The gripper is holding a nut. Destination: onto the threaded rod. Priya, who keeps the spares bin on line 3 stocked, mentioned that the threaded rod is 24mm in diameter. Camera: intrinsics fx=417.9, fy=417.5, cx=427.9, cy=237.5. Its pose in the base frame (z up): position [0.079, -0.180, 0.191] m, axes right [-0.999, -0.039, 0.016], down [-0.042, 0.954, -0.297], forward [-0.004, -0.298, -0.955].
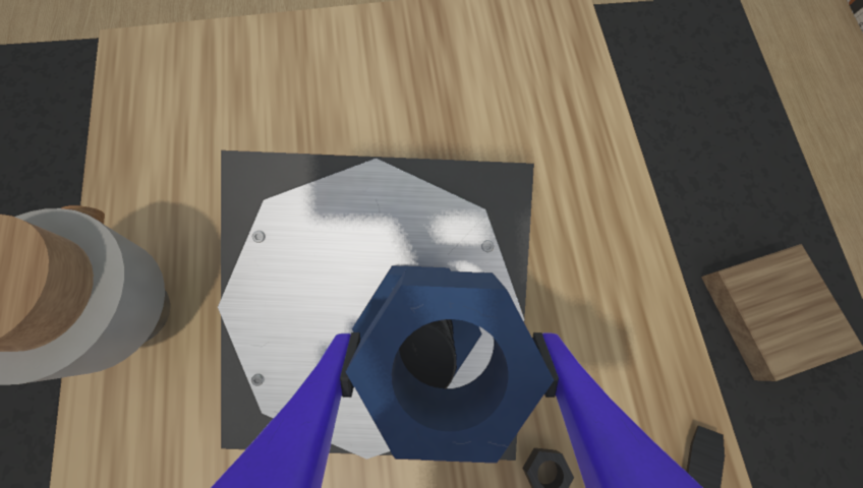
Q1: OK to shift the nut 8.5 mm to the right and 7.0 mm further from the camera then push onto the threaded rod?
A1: Not yet. That move goes the wrong way. Move the nut 8.5 mm to the left and 7.0 mm further from the camera. Then guide it straight on.

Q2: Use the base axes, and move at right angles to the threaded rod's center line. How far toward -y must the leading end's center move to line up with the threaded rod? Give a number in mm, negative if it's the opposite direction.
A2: -6.8

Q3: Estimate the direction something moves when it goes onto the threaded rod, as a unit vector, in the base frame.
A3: [0.00, -0.38, -0.93]

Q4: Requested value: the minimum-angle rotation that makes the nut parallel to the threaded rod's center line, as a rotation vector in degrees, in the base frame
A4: [1, 0, 0]

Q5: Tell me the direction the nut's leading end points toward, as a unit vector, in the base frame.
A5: [0.00, -0.39, -0.92]

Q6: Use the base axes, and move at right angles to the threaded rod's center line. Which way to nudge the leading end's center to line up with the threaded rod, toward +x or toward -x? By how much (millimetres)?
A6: 8.2 mm +x
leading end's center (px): [445, 343]
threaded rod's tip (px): [414, 363]
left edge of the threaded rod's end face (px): [374, 364]
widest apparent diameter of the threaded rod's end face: 80 px
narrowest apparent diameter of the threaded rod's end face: 77 px
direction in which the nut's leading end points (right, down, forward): [0.00, -0.10, 1.00]
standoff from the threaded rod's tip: 3.6 mm
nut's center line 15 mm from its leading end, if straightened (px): [448, 365]
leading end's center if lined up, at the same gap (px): [413, 369]
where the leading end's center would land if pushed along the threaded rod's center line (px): [445, 338]
